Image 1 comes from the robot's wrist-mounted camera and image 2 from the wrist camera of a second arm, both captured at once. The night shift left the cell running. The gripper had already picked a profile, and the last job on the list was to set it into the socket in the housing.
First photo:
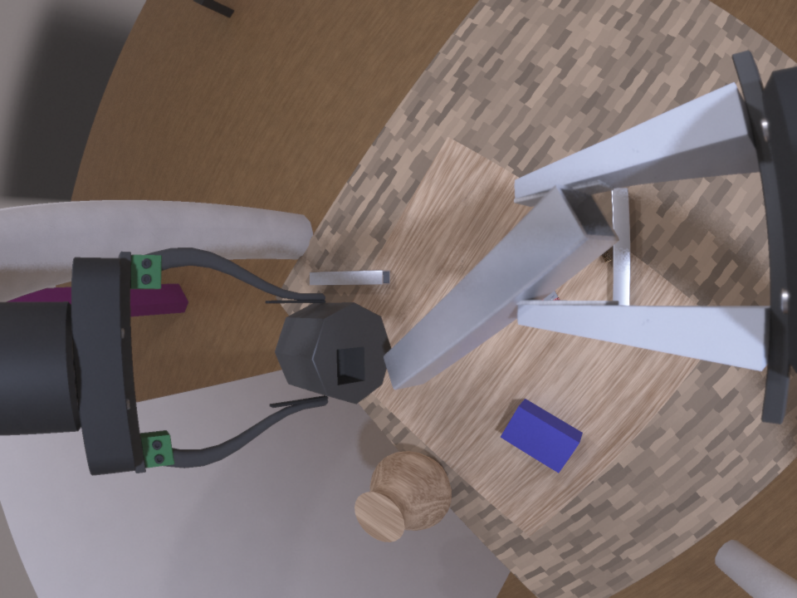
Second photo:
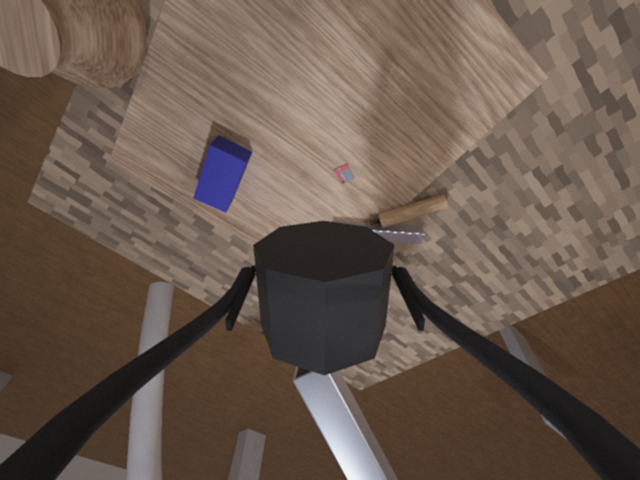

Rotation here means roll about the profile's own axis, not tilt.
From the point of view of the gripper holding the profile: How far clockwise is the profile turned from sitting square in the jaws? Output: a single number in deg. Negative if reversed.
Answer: -5
